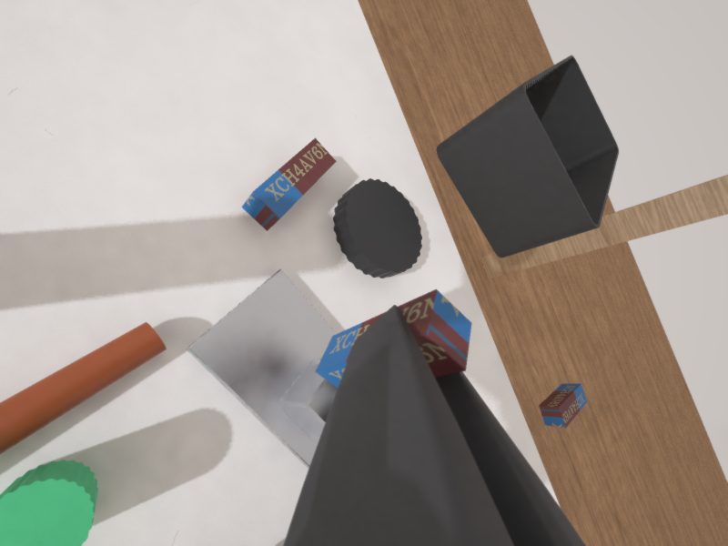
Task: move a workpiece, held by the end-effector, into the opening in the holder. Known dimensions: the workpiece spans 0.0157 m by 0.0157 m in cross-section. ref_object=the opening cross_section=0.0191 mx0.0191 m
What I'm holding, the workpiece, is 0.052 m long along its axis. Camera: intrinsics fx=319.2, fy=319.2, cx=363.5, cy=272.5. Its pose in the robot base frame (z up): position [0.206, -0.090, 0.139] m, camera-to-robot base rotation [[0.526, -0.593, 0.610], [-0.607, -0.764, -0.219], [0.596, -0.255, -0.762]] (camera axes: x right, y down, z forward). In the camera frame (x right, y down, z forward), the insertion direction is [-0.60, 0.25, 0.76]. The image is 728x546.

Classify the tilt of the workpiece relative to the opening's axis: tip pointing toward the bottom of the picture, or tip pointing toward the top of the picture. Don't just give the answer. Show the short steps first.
Tip at [339, 365]
50 mm back along its center line: [446, 329]
If it were straight, that would be at [445, 358]
The difference has a component of 29.2 px toward the top of the picture
At about 3.93 px/mm, that's 29.2 / 3.93 = 7.4 mm
Its rear end leans asin(7.4 / 50) = 9° that way, so its tip points toward the bottom of the picture
Answer: down

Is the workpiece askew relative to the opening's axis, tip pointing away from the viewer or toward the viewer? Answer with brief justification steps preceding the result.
Tip at [339, 365]
50 mm back along its center line: [446, 329]
If it were straight, that would be at [445, 358]
The difference has a component of 4.5 px away from the viewer
At about 2.56 px/mm, that's 4.5 / 2.56 = 1.8 mm
Its rear end leans asin(1.8 / 50) = 2° that way, so its tip points toward the viewer
Answer: toward

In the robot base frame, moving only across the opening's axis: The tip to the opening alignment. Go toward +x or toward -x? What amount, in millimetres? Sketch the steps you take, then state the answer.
Move toward the bottom of the picture ≈ 13.0 mm, along [-0.77, -0.64, 0.00]
Move away from the viewer ≈ 6.3 mm, along [0.64, -0.77, 0.00]
x: 13.0 × -0.77 + 6.3 × 0.64 = -6.0 mm
Answer: -x, 6.0 mm

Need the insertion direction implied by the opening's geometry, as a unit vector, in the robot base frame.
[0.00, 0.00, -1.00]

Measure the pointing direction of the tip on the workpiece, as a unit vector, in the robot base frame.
[-0.14, -0.07, -0.99]

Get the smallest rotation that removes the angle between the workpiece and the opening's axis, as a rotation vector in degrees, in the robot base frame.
[4, -8, 0]

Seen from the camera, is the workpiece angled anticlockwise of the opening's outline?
Yes

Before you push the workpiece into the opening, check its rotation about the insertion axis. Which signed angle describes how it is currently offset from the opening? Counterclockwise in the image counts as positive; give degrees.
+10°

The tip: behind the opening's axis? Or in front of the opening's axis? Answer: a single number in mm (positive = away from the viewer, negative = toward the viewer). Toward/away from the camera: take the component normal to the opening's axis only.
-6.3

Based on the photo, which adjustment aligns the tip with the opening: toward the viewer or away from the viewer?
away

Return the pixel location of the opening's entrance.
[340, 401]

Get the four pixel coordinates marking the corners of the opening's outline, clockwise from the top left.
[338, 365], [367, 397], [341, 439], [308, 405]

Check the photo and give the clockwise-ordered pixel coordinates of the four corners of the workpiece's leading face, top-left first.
[332, 336], [361, 358], [347, 395], [314, 372]

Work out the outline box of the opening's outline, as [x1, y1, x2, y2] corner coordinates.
[308, 365, 367, 439]

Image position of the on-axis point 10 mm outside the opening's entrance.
[354, 402]

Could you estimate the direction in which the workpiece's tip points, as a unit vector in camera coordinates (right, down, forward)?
[-0.62, 0.38, 0.68]

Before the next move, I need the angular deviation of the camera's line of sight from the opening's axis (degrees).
33°
